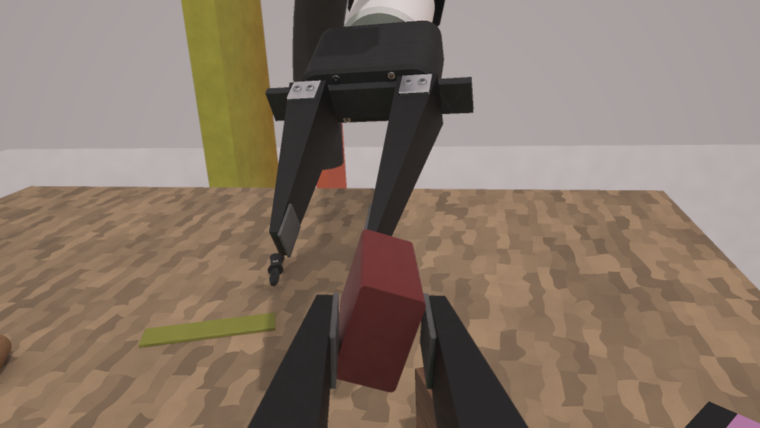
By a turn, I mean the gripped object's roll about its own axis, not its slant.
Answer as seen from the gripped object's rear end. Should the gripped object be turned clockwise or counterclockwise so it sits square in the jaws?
counterclockwise
